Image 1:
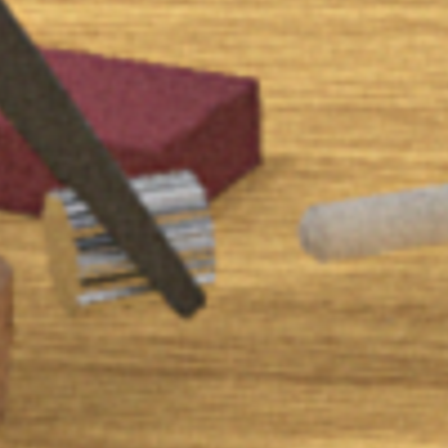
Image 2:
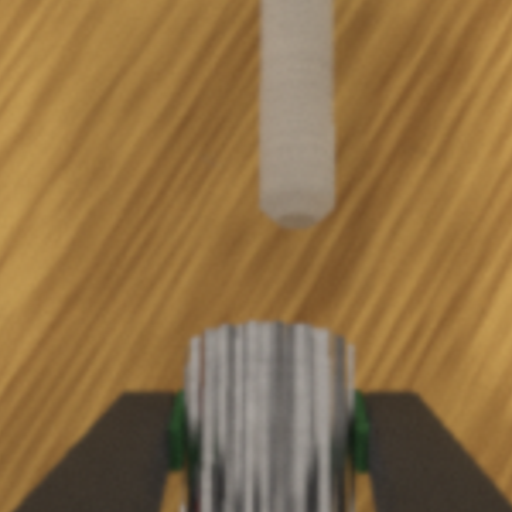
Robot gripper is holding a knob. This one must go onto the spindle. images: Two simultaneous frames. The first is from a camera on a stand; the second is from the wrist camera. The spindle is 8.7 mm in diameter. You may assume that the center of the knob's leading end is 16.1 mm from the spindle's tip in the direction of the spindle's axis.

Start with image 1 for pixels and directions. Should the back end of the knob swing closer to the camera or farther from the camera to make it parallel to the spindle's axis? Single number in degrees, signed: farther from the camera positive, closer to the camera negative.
0.0
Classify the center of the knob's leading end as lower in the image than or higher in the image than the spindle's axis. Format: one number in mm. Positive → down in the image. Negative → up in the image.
-3
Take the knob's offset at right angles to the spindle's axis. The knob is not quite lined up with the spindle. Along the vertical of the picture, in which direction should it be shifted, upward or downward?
Downward
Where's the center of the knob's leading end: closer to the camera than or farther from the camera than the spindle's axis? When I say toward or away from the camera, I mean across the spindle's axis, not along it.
Farther
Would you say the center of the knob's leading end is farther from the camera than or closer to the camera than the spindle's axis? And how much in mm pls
Farther, 2 mm
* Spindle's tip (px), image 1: [304, 236]
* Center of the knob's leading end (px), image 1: [194, 232]
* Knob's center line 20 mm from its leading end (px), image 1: [67, 253]
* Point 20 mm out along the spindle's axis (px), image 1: [177, 257]
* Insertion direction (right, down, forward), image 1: [0.96, -0.11, 0.24]
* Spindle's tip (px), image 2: [296, 221]
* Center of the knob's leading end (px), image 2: [269, 348]
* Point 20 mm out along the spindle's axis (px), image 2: [297, 387]
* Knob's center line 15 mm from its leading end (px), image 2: [268, 481]
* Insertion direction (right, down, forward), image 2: [0.00, -0.95, 0.31]
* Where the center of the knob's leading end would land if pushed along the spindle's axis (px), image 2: [270, 214]
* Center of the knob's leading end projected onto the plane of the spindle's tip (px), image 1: [296, 216]
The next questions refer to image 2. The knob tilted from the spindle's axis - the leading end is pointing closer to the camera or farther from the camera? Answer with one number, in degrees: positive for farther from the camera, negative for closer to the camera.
0.0
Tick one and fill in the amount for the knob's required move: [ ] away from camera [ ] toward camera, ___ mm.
Away from camera, 2 mm
